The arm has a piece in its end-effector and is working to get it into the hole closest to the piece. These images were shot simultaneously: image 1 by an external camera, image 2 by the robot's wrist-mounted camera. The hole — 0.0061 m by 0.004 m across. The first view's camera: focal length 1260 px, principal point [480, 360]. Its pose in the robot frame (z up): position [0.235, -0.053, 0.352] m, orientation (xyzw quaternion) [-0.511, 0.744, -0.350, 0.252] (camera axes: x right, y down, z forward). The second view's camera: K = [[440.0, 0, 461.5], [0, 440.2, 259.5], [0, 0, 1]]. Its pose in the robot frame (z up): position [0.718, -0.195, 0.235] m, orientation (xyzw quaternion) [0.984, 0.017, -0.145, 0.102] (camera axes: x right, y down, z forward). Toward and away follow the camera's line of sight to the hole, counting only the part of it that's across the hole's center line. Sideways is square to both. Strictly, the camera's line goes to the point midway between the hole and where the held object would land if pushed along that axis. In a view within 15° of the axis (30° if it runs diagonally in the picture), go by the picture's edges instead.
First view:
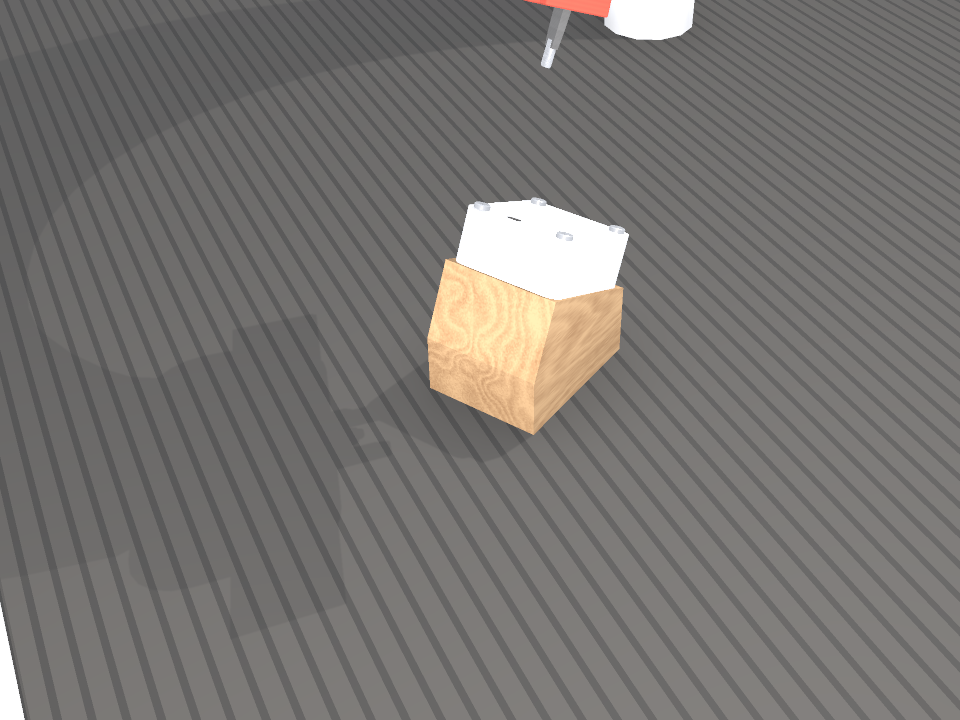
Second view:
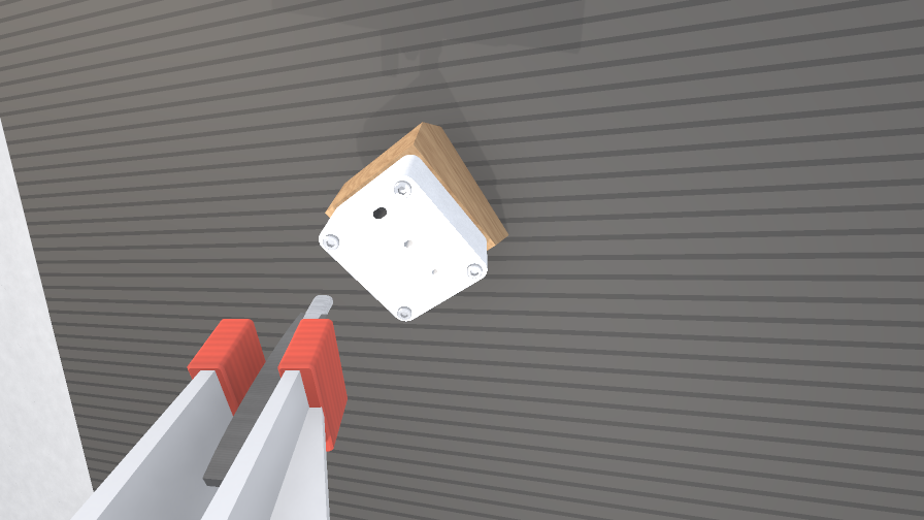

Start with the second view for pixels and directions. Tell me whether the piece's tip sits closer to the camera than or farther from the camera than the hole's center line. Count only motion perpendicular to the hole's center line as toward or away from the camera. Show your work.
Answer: The second view: tip at [324, 299], hole at [379, 213]
The first view: tip at [545, 66], hole at [514, 218]
Let g be the gap along the axis, d the offset away from the second view's camera, and s the offset to the right in the second view
s ≈ -4.5 mm
In the second view it looks 27.9 mm out along the axis: 0.49 g + 0.87 d + 0.02 s = 27.9
In the first view it looks 59.5 mm out along the axis: 0.98 g - 0.01 d + 0.19 s = 59.5
Solving: g = 61.6 mm, d = -2.5 mm
So: closer

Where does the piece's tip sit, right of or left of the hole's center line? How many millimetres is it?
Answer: 4.5 mm left

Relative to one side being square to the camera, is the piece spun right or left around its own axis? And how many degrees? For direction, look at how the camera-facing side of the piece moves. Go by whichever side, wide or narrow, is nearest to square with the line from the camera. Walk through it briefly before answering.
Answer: Across its tip, its midline runs from [316, 298] to [332, 299]
Square to the camera, that would run from [317, 295] to [332, 302]
So it's rolled about 31° left
So: 31 degrees left

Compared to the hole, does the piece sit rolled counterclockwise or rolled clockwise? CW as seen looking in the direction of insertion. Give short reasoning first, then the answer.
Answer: Across its tip, its midline runs from [316, 298] to [332, 299]
Matched to the hole, that would run from [319, 302] to [330, 295]
So it's rolled about 37° clockwise
So: clockwise

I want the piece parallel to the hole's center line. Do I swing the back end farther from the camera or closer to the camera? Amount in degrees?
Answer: 3 degrees closer

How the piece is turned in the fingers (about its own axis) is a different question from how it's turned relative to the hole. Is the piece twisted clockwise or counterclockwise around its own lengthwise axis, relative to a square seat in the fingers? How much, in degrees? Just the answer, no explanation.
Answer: 0 degrees
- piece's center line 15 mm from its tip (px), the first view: [556, 28]
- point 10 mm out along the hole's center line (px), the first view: [520, 195]
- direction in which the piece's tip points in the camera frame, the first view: [-0.27, 0.90, 0.34]
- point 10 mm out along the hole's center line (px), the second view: [374, 225]
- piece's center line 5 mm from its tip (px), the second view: [318, 310]
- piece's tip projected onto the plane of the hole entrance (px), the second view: [371, 203]
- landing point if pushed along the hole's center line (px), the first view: [507, 219]

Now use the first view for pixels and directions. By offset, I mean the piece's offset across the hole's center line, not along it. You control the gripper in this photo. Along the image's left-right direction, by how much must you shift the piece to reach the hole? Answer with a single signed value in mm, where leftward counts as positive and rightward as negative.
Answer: -2.5 mm

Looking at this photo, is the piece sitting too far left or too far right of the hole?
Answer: It's sitting too far left.
